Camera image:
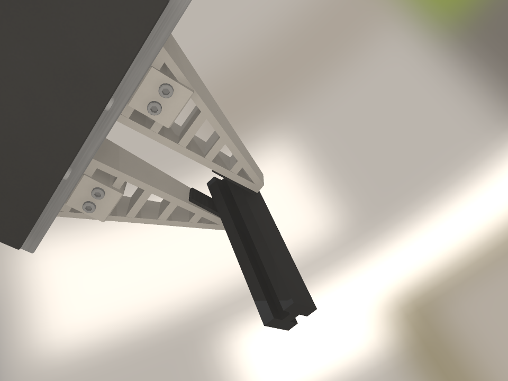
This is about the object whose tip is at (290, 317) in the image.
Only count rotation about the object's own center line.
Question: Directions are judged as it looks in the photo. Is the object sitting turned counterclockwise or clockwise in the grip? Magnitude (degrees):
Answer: 9° clockwise

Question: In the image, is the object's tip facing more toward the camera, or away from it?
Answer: toward

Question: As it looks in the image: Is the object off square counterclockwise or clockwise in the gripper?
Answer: clockwise
